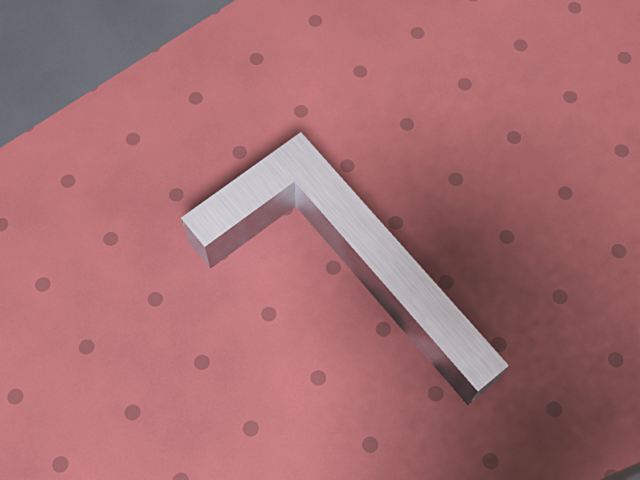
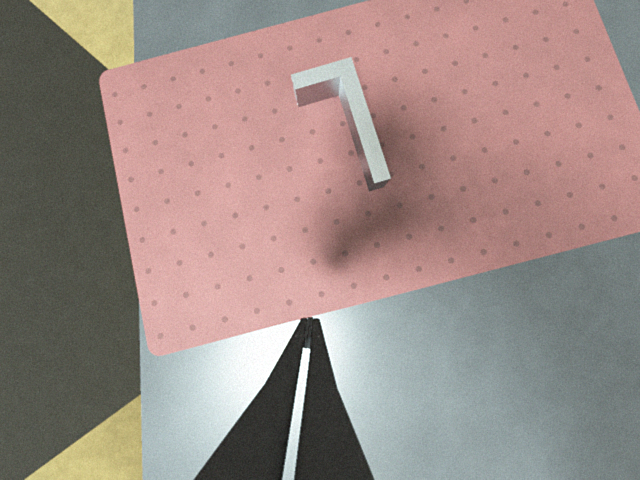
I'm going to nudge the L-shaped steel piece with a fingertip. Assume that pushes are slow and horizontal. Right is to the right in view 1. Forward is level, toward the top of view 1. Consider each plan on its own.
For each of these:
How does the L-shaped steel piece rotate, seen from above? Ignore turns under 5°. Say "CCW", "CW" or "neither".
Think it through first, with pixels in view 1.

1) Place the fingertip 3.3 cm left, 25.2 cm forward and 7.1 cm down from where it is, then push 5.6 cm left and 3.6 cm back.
Center of mass: [344, 251]
Path: [363, 126] to [236, 200]
Looking along the push, its line passes 4.7 cm right of the center of mass.
Pushing on the right turns it counterclockwise.
Answer: CCW

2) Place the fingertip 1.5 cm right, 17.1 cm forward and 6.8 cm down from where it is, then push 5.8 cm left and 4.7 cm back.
Center of mass: [344, 251]
Path: [482, 297] to [344, 409]
Looking along the push, its line passes 5.0 cm left of the center of mass.
Pushing on the left turns it clockwise.
Answer: CW

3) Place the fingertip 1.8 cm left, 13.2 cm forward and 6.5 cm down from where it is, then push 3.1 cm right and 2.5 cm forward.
Center of mass: [344, 251]
Path: [406, 387] to [479, 328]
Looking along the push, its line passes 6.0 cm right of the center of mass.
Pushing on the right turns it counterclockwise.
Answer: CCW

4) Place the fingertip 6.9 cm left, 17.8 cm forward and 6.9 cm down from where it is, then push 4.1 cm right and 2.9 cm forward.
Center of mass: [344, 251]
Path: [279, 282] to [375, 218]
Looking along the push, its line passes 0.6 cm left of the center of mass.
Pushing on the left turns it clockwise.
Answer: CW

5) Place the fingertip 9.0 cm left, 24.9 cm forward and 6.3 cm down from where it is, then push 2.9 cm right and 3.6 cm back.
Center of mass: [344, 251]
Path: [235, 125] to [300, 200]
The line of the push goes through the center of mass.
That leaves almost no lever to turn it.
Answer: neither

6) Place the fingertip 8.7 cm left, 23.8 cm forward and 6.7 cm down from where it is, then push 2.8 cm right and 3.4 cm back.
Center of mass: [344, 251]
Path: [240, 149] to [303, 222]
Looking along the push, its line passes 0.4 cm right of the center of mass.
That leaves almost no lever to turn it.
Answer: neither

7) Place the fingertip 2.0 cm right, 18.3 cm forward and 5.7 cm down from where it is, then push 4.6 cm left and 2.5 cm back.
Center of mass: [344, 251]
Path: [496, 261] to [385, 320]
Looking along the push, its line passes 3.5 cm left of the center of mass.
Pushing on the left turns it clockwise.
Answer: CW

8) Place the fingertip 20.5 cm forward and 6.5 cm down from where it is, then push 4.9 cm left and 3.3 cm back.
Center of mass: [344, 251]
Path: [442, 219] to [328, 292]
Looking along the push, its line passes 1.0 cm left of the center of mass.
Pushing on the left turns it clockwise.
Answer: CW
